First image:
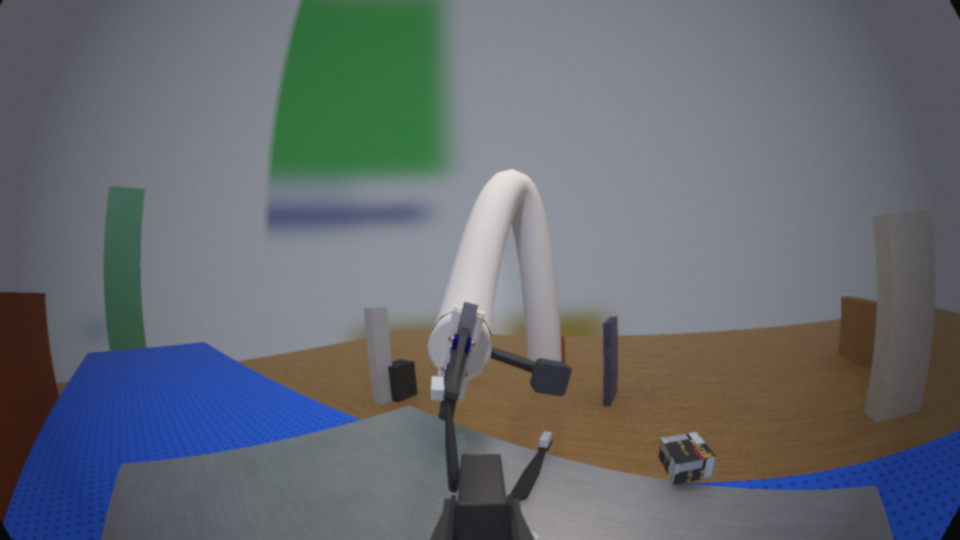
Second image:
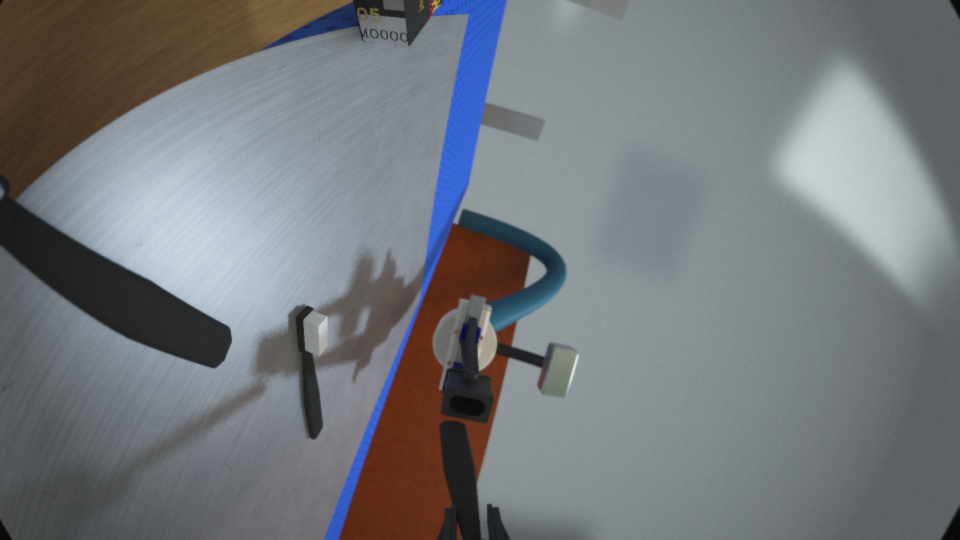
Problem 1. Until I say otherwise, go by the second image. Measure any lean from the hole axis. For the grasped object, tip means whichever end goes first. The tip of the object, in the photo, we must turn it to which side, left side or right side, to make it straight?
right
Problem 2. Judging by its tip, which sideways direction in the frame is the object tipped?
Left
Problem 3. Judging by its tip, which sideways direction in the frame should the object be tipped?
Right
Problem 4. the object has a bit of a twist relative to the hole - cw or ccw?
ccw
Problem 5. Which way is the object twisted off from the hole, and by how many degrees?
Counterclockwise, 5°
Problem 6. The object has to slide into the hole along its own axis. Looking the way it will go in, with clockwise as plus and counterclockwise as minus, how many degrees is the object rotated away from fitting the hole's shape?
-5°
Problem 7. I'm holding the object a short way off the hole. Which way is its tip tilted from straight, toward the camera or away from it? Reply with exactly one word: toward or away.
toward
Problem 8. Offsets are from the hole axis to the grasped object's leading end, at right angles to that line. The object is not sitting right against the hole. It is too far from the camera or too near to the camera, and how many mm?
Too far from the camera, by 11.3 mm.
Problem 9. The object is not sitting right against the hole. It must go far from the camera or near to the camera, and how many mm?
Near to the camera, by 11.3 mm.
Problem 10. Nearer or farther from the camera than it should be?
farther
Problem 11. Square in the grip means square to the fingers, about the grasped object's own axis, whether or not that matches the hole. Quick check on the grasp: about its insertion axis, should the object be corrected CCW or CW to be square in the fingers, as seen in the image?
CCW
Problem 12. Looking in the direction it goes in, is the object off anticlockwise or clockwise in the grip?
clockwise
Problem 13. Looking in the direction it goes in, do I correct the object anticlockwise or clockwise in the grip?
anticlockwise
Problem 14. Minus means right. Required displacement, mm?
-8.9 mm
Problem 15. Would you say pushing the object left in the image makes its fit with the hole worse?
Yes
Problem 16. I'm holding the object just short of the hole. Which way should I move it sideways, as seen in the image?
Right.
